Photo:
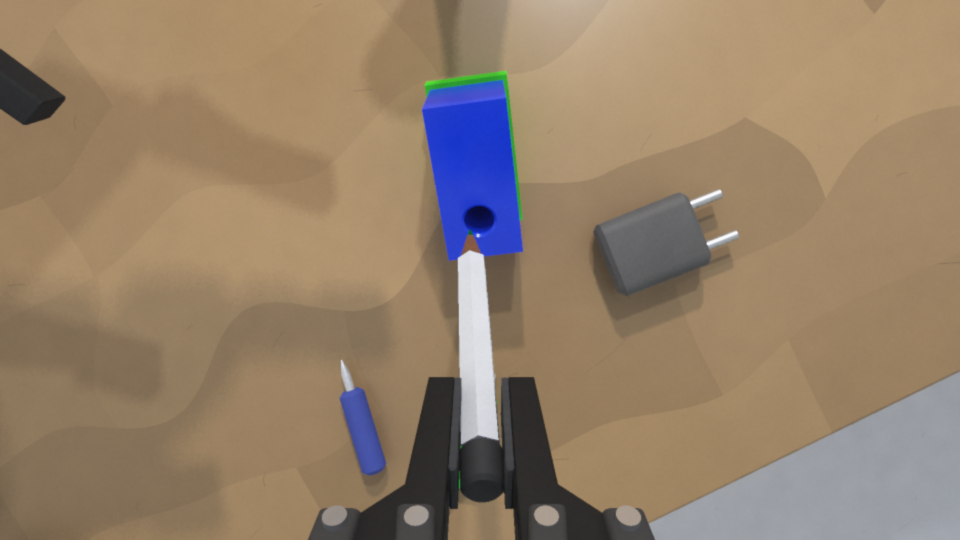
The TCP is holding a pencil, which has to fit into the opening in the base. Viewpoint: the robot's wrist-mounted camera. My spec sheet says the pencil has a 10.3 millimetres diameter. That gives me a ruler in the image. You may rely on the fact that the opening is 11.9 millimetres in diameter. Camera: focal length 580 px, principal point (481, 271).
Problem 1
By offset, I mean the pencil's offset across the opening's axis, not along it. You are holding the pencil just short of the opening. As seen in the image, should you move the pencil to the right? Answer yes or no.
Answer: Yes

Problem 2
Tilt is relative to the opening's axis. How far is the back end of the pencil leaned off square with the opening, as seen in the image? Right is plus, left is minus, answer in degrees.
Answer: 3°

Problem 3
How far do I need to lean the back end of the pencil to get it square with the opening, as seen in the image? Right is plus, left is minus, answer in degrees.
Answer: -3°

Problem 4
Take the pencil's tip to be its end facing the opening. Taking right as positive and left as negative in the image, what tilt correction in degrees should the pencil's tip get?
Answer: 3°

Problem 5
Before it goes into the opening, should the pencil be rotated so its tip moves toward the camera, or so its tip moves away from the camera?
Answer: It should be rotated so its tip moves away from the camera.

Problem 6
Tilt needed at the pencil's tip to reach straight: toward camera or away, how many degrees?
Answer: Away, 7°

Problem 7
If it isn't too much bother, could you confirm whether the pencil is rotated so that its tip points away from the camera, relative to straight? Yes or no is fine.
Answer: No

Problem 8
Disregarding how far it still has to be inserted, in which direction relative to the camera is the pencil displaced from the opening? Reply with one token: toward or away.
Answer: away
